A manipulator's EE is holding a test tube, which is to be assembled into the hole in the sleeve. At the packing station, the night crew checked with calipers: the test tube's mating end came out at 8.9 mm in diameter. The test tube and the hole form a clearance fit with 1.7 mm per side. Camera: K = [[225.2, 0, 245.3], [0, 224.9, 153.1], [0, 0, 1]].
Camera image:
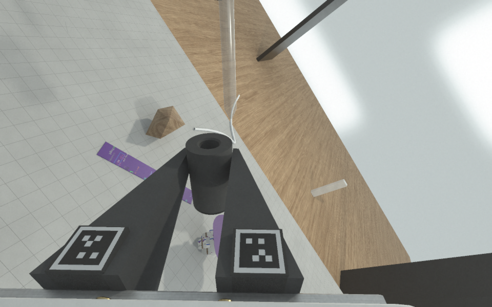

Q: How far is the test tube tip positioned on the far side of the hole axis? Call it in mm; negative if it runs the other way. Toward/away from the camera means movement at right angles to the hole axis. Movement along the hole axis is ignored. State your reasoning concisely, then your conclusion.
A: Leading end at x=230, y=118, hole at x=209, y=143
Gap along the axis ≈ 0.2 mm
Pushed straight in, it lands at x=230, y=118
Its miss has a component of 23.5 px further from the camera
Scale that way ≈ 0.63 px/mm
Offset = 23.5 / 0.63 = 37.3 mm
=> 37.3
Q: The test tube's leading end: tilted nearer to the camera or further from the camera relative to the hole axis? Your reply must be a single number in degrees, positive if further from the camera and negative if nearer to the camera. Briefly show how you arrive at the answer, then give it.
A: If it were straight, the test tube would be seen about 68° from end-on
It's seen about 68° from end-on
Its tail end leans 68 - 68 = 0°
=> 0
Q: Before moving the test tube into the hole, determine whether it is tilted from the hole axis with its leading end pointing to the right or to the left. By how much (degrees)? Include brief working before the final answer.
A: Leading end at x=230, y=118
50 mm back along its center line: x=227, y=44
If it were straight, that would be at x=229, y=44
The difference has a component of 1.8 px to the left
At about 1.58 px/mm, that's 1.8 / 1.58 = 1.1 mm
Its tail end leans asin(1.1 / 50) = 1° that way, so its leading end points to the right
=> right, 1°
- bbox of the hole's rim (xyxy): [198, 138, 219, 148]
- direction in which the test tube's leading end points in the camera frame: [0.00, 0.86, 0.51]
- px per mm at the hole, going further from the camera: 0.8
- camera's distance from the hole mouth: 13.8 cm
